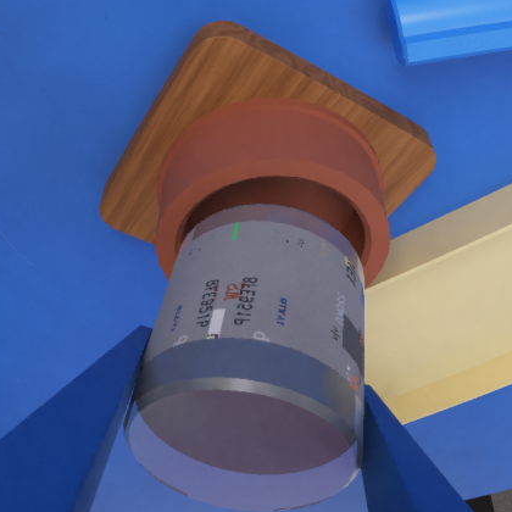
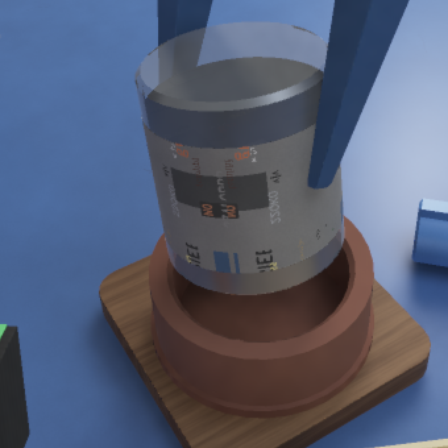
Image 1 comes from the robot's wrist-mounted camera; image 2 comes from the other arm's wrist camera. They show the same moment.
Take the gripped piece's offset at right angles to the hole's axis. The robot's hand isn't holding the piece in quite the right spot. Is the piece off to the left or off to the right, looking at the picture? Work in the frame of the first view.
It's off to the left.
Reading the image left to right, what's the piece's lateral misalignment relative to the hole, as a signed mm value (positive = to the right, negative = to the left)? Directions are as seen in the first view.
-1.8 mm
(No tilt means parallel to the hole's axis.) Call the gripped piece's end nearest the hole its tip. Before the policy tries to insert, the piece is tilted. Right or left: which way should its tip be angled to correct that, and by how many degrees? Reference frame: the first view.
Left, 8 degrees
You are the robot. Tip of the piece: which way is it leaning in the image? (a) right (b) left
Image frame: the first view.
a
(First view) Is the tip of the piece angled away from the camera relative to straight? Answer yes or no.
yes
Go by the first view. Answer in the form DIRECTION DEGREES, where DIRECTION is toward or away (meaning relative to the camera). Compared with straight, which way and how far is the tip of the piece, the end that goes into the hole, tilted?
away 7
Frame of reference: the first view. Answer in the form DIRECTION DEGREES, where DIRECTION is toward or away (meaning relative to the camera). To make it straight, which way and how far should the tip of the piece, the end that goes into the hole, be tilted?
toward 7
